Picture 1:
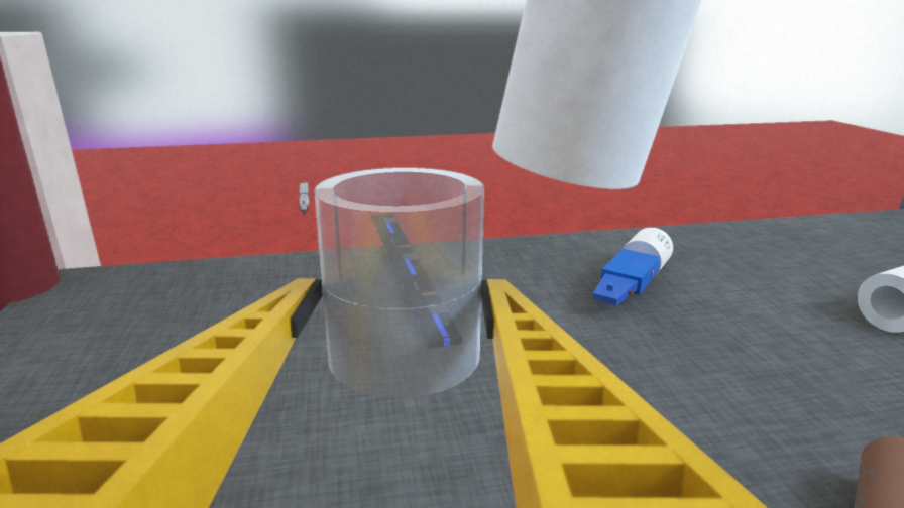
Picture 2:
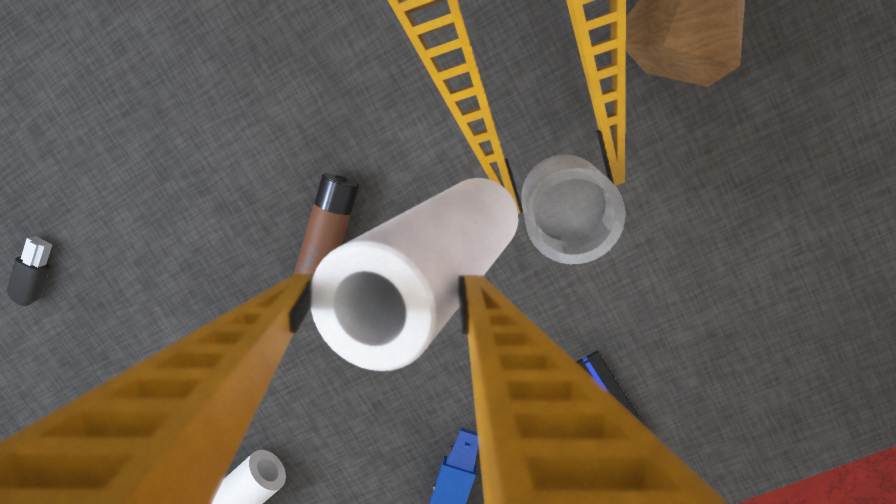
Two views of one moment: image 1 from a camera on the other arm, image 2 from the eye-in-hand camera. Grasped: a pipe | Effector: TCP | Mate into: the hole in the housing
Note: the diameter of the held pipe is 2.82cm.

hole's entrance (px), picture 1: x=400, y=187
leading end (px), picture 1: x=564, y=161
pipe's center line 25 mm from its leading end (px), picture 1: x=604, y=23
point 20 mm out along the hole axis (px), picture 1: x=397, y=91
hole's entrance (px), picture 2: x=574, y=217
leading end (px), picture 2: x=479, y=217
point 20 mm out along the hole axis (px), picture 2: x=582, y=230
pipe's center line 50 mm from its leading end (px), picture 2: x=436, y=252
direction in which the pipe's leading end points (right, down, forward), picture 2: [0.29, -0.25, 0.92]
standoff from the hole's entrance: 0.0083 m
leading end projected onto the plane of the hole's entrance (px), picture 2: x=480, y=212
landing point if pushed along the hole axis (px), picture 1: x=561, y=203
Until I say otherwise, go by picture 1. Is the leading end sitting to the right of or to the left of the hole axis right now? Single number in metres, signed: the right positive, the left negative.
0.0331
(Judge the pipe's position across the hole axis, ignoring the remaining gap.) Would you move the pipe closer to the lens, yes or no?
No
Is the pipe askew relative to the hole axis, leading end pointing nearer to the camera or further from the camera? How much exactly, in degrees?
further, 4 deg
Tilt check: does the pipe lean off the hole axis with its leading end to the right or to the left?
left
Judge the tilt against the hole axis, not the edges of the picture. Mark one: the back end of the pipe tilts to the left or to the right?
right
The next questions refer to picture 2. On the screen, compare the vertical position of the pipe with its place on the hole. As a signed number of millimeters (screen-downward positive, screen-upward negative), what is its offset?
-1.2 mm
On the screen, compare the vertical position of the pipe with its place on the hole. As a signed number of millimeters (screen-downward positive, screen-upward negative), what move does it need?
+1.2 mm
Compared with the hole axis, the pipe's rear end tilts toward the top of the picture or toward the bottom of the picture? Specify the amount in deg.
up, 1 deg
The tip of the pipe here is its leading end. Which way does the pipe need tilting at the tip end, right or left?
Left
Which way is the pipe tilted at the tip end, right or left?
Right
